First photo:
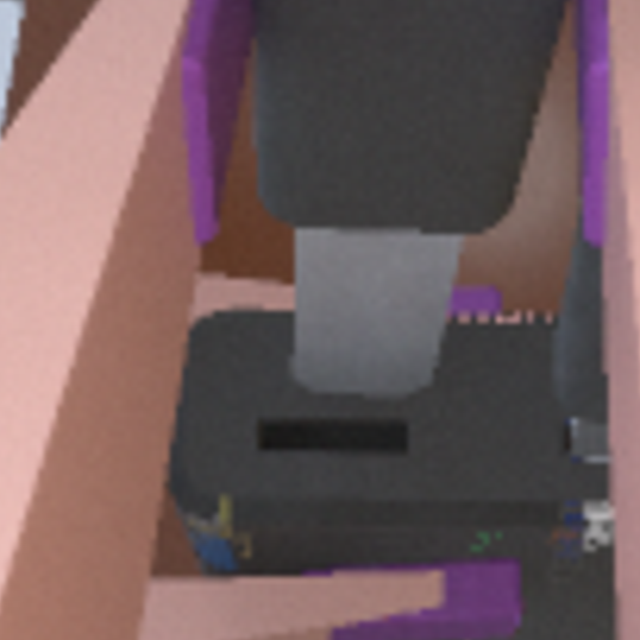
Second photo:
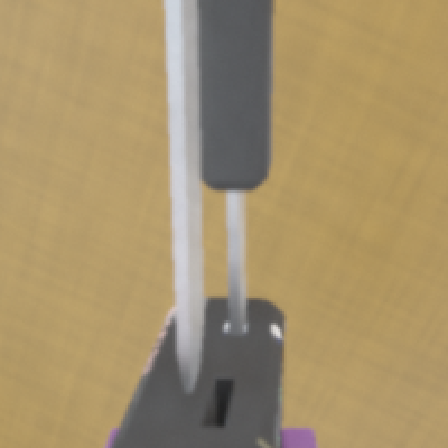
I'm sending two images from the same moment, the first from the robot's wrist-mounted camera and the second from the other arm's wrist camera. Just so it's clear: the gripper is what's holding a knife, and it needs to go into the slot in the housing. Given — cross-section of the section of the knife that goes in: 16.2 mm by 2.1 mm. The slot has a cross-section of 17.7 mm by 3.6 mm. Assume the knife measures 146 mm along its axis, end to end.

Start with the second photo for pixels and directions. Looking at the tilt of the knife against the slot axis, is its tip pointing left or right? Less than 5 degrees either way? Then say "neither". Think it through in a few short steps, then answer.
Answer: Tip at (192, 380)
50 mm back along its center line: (183, 61)
If it were straight, that would be at (179, 62)
The difference has a component of 4.6 px right
At about 7.07 px/mm, that's 4.6 / 7.07 = 0.7 mm
Its tail end leans asin(0.7 / 50) = 1° that way, so its tip points left
Answer: neither

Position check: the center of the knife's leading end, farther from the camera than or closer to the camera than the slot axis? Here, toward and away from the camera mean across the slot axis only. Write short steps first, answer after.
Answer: The second photo: tip at (192, 380), slot at (219, 399)
The first photo: tip at (360, 389), slot at (333, 435)
Let g be the gap along the axis, d the offset away from the second photo's camera, and s the offset to the right in the second photo
s ≈ -4.6 mm
In the second photo it looks 3.4 mm out along the axis: 0.88 g + 0.47 d + 0.01 s = 3.4
In the first photo it looks 3.8 mm across the axis (right is positive): 1.0 d - 0.03 s = 3.8
Solving: g = 2.0 mm, d = 3.7 mm
Answer: farther

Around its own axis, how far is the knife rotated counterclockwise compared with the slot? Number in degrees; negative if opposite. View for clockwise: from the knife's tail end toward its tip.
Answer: 0
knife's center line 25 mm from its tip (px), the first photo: (367, 326)
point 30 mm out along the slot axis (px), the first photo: (325, 361)
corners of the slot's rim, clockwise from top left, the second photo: (215, 376), (234, 376), (224, 426), (202, 425)
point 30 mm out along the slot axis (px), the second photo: (215, 224)
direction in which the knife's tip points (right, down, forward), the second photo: [-0.01, 0.89, 0.46]
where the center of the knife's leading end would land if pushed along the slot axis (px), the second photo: (192, 390)
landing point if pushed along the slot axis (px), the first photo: (360, 394)
